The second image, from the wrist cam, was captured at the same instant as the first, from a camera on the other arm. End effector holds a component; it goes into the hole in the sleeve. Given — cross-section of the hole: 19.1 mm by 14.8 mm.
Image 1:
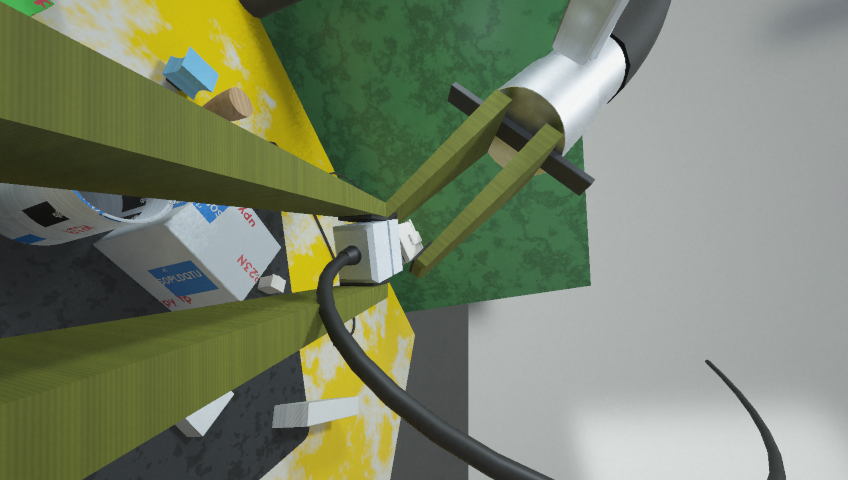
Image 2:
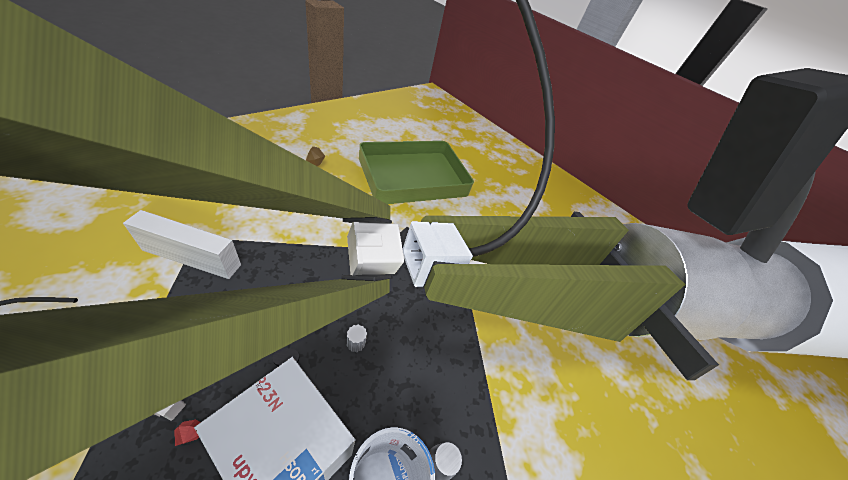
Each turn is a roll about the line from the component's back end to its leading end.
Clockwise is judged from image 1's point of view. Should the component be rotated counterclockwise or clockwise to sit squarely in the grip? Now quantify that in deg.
counterclockwise, 27 degrees
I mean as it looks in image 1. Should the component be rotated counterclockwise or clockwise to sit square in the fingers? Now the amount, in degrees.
counterclockwise, 27 degrees
